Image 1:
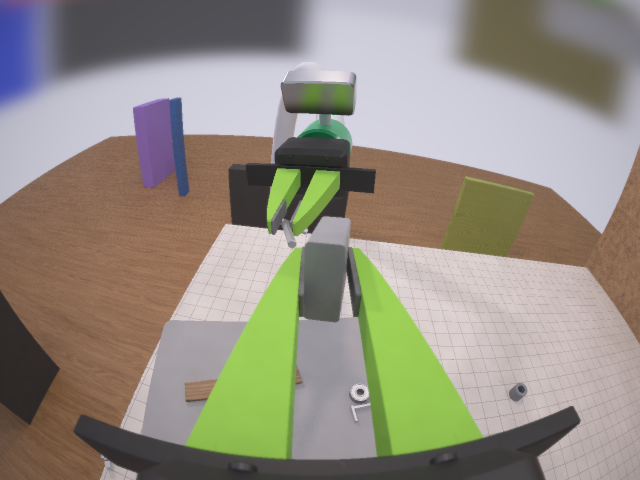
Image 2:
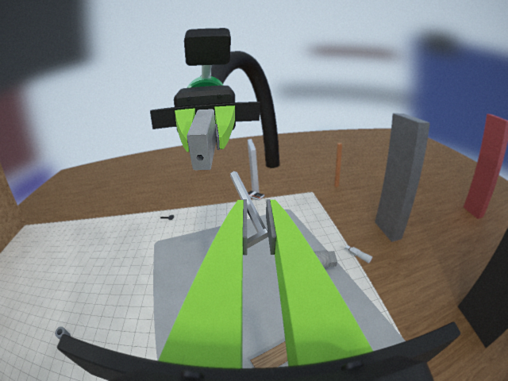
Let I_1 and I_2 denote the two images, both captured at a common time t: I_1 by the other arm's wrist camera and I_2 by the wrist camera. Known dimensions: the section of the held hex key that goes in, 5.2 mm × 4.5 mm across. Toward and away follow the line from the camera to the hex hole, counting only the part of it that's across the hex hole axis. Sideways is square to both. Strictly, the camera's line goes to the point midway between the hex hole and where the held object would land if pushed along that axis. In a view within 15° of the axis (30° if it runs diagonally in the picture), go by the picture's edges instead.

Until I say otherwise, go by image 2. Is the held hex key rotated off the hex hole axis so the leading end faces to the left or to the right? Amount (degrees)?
Left, 20°

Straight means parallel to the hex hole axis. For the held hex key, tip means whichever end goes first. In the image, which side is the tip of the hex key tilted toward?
Left

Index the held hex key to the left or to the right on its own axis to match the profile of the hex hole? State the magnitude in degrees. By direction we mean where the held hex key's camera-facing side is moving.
Right, 24°
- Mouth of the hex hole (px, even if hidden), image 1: (333, 255)
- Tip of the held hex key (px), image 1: (292, 244)
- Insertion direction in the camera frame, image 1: [-0.15, 0.30, -0.94]
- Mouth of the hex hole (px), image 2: (199, 157)
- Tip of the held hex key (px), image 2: (233, 174)
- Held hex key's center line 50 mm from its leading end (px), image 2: (263, 234)
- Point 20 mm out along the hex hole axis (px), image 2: (195, 176)
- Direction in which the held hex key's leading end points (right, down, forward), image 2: [-0.36, -0.67, 0.65]
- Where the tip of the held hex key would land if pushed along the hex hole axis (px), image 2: (234, 159)
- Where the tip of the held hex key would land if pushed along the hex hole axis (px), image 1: (284, 254)

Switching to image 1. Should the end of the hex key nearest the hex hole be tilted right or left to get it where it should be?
left

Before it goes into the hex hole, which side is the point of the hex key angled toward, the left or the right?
It's angled toward the right.
